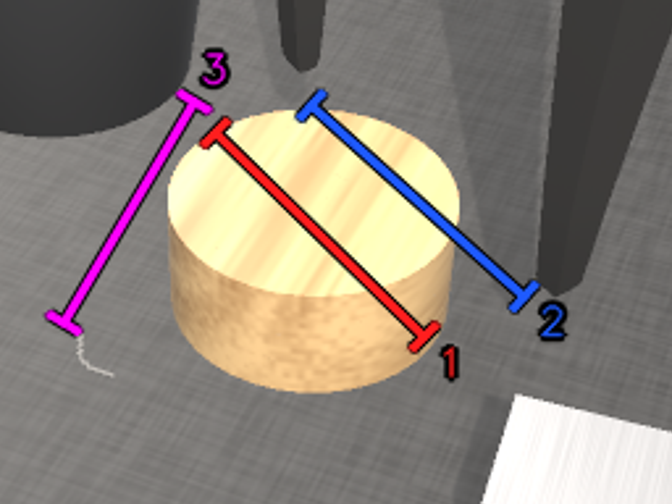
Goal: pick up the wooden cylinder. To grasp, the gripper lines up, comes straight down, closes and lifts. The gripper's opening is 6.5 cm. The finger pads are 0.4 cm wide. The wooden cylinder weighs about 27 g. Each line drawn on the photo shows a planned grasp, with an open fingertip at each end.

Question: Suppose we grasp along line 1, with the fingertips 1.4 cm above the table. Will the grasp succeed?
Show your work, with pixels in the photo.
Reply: Open fingertips: [215, 132] and [424, 336]
Way in: clear.
The fingers overlap it by 0.8 cm from their tips.
Width at the pads: 4.9 cm
Once gripped, the pads press on it head-on.
Weight: about 27 g
Center of mass: [311, 245], 0.1 cm horizontally from the middle of where it's gripped
The pads can hold that.
Answer: Yes
